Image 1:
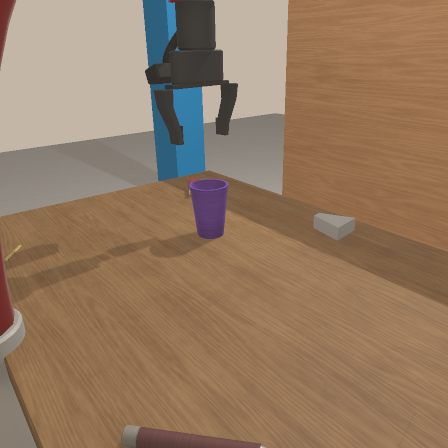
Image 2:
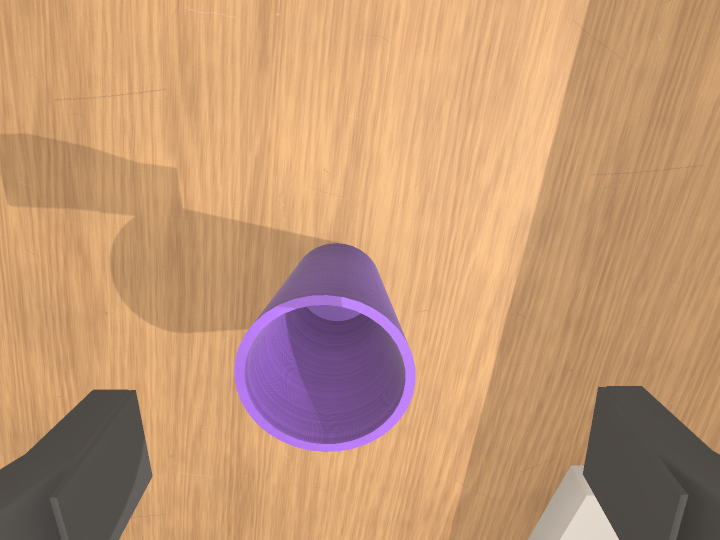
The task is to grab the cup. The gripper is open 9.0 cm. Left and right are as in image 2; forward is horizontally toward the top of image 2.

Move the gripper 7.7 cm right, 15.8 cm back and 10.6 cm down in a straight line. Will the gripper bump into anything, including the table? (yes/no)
no
